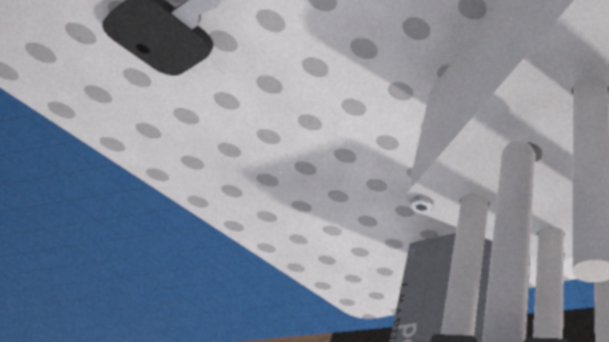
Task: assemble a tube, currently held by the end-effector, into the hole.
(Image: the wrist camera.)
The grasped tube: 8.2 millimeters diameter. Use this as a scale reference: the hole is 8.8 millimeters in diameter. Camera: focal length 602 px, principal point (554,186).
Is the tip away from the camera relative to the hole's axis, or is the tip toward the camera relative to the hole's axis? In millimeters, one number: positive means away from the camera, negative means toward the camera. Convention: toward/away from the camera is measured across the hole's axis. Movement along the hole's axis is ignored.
-9.9

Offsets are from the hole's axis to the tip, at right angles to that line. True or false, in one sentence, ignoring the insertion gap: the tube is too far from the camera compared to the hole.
False, it is not too far from the camera.
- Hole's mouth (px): (526,153)
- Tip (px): (519,144)
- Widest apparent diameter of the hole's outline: 33 px
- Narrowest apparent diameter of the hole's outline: 22 px
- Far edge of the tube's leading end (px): (518,149)
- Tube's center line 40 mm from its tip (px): (507,289)
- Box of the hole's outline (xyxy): [509, 142, 542, 163]
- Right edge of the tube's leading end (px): (526,145)
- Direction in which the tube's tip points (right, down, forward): [0.02, -0.78, 0.62]
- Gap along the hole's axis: 6.1 mm
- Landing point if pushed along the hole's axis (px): (520,126)
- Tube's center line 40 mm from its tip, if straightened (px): (507,289)
